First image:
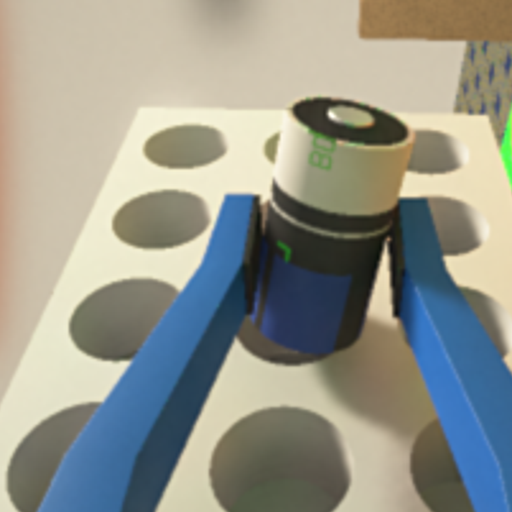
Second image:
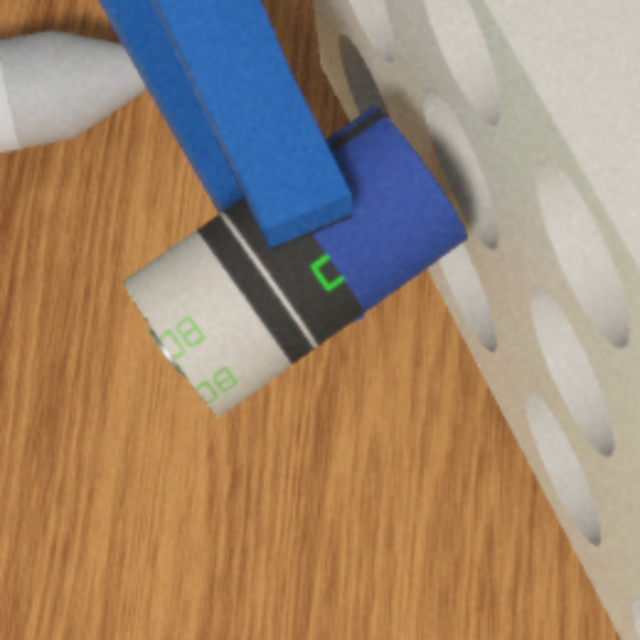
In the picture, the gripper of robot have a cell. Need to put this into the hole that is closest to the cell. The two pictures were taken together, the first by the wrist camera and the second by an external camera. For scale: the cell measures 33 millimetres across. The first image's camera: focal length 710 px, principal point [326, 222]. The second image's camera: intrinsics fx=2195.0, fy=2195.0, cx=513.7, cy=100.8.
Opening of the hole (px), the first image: [292, 320]
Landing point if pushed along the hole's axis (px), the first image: [306, 332]
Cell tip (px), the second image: [421, 172]
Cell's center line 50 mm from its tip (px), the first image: [341, 160]
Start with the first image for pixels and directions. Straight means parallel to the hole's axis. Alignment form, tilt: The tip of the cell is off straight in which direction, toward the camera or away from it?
The tip is off straight by 8° toward the camera.
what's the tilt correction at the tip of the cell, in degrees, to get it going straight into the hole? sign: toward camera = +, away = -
-8°
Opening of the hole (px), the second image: [460, 168]
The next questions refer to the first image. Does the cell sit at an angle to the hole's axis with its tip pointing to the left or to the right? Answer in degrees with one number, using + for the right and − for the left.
-11
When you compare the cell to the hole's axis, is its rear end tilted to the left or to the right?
Right
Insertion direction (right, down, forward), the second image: [0.90, -0.37, 0.24]
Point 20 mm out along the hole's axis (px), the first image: [291, 270]
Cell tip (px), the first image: [306, 317]
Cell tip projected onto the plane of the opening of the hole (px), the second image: [449, 160]
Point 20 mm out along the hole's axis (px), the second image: [368, 206]
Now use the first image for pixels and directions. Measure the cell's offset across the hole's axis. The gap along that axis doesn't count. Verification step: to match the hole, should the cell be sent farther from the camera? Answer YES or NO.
YES
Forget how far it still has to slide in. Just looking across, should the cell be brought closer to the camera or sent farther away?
farther away
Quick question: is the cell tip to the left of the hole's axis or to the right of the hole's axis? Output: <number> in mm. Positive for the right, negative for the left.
4.1
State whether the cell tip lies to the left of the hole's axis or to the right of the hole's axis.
Right
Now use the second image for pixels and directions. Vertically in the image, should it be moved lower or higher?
Lower
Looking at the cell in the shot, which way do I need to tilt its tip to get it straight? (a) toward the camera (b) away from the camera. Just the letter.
b
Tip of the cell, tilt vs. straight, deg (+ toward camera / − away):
5°
